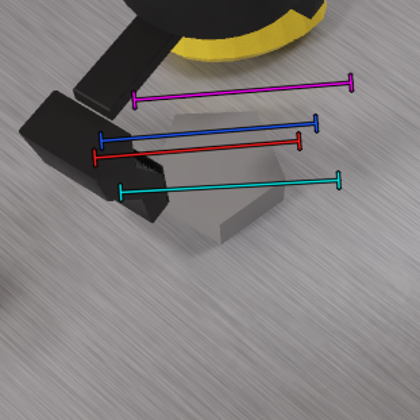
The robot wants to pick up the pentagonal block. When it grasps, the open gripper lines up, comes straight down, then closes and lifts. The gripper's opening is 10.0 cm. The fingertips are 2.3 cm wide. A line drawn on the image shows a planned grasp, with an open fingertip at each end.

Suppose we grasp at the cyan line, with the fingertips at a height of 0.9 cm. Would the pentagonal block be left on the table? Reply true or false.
false
